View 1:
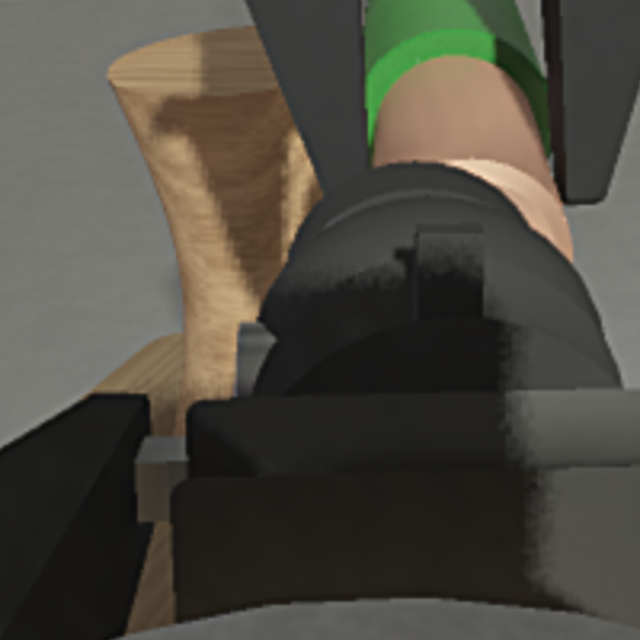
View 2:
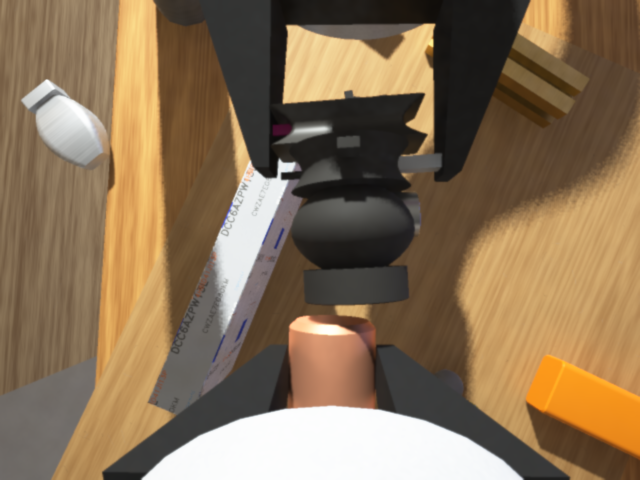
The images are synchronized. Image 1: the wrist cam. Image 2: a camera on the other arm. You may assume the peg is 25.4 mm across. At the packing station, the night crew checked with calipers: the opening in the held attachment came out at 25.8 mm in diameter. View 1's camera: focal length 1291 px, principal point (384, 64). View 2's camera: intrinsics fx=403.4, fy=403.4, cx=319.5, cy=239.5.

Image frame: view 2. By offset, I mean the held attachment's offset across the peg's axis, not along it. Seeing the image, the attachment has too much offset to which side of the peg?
The right

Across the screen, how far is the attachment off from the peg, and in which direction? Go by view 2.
7 mm to the right

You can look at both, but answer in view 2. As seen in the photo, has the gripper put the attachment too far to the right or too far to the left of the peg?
It has put it too far to the right.

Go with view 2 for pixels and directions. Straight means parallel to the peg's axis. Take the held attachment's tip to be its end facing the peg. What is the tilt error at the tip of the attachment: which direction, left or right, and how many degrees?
Right, 4°

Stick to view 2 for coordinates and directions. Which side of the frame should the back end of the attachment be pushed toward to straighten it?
Right

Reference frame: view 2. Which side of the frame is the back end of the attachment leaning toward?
Left
